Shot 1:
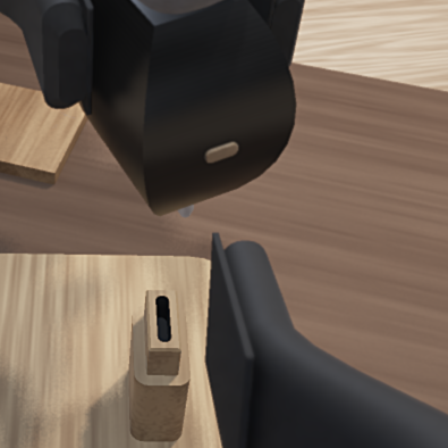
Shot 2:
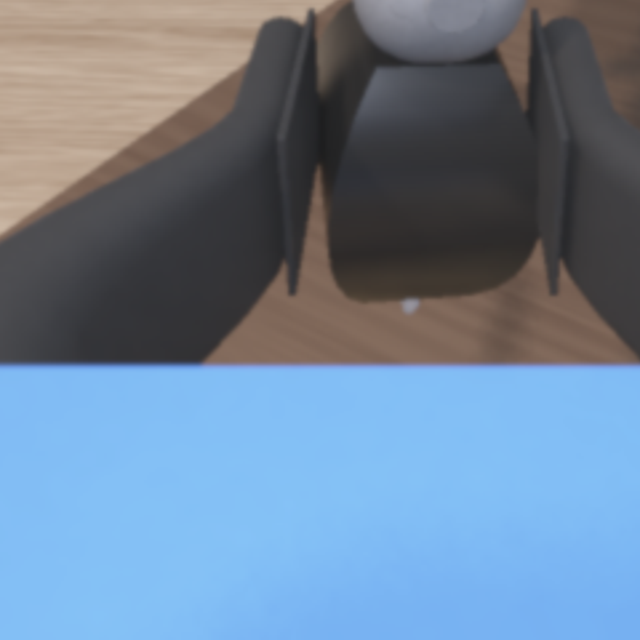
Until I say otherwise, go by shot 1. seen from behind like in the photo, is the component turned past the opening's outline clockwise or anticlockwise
anticlockwise
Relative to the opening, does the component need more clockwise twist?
Yes.
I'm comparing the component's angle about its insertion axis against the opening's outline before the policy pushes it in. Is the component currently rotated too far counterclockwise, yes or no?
Yes.
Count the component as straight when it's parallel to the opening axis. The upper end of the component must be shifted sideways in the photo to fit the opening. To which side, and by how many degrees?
Right, 4.9°
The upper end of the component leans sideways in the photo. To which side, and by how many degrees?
Left, 4.9°
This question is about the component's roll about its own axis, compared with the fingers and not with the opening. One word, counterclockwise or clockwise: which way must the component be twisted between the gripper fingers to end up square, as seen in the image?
clockwise
